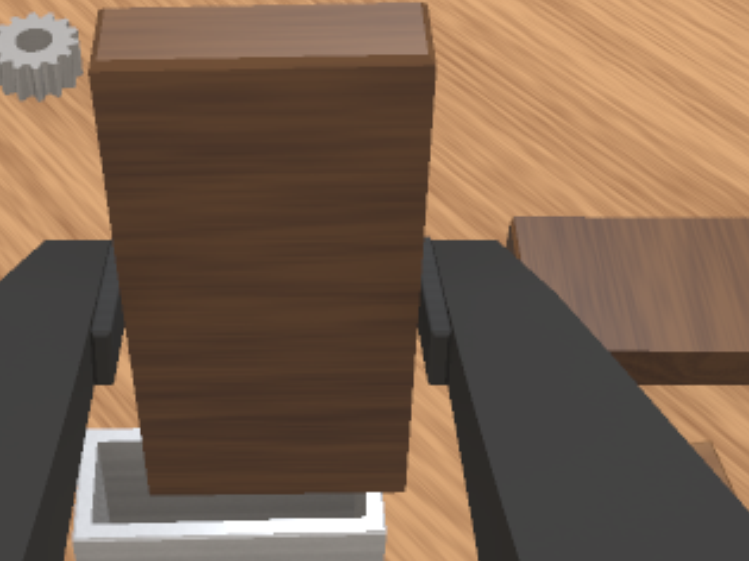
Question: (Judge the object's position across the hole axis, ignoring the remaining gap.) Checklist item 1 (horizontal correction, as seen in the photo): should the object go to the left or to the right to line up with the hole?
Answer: Left
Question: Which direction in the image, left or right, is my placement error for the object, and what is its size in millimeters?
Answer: Right, 6.7 mm
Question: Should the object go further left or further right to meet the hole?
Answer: left
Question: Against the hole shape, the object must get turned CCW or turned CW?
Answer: CCW
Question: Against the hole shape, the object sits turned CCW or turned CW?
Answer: CW
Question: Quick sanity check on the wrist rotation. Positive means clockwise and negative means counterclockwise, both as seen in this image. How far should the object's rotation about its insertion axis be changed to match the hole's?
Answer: -2°
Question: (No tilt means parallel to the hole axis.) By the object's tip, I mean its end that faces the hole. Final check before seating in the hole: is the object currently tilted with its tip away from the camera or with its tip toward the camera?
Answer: It is tilted with its tip 2° toward the camera.
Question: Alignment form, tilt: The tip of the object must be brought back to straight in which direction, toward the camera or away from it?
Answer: The tip must be brought back 2° away from the camera.
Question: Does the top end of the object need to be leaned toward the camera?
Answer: Yes
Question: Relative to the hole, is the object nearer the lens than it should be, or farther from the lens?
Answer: Farther
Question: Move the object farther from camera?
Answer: No
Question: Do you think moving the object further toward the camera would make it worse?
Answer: No
